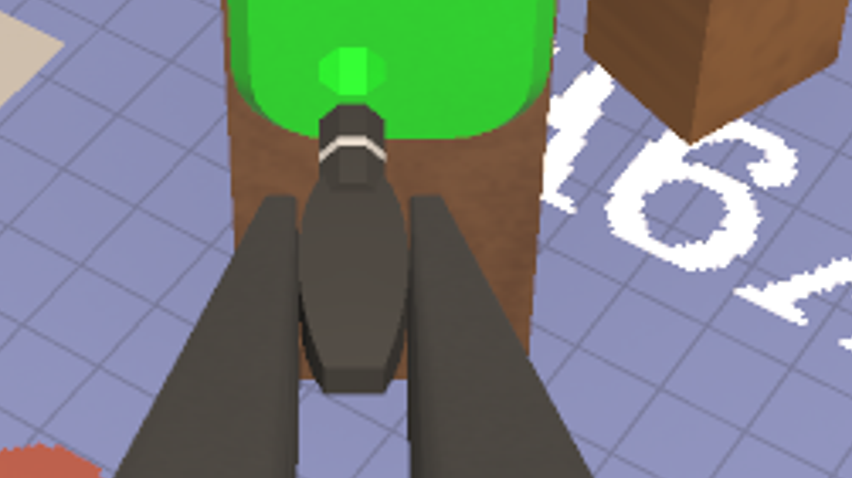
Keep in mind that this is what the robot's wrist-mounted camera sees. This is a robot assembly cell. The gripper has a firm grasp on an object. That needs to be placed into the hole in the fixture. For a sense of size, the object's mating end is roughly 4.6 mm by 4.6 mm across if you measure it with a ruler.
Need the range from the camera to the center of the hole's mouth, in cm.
19.2 cm
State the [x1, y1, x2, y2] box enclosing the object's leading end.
[319, 101, 384, 154]
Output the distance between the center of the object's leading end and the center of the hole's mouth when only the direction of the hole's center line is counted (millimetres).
5.6 mm
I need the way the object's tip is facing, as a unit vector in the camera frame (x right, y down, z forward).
[0.00, -0.64, 0.76]
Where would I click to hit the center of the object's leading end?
x=352, y=128
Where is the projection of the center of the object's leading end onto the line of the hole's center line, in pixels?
x=352, y=128
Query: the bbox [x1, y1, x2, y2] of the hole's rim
[318, 47, 385, 94]
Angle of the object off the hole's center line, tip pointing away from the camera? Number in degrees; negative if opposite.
12
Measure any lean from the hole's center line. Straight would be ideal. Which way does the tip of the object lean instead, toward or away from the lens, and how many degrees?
Away from the lens, 12°
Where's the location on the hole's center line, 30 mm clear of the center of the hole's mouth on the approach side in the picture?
x=352, y=402
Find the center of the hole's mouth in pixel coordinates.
x=352, y=71
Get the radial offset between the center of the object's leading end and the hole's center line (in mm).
0.1 mm
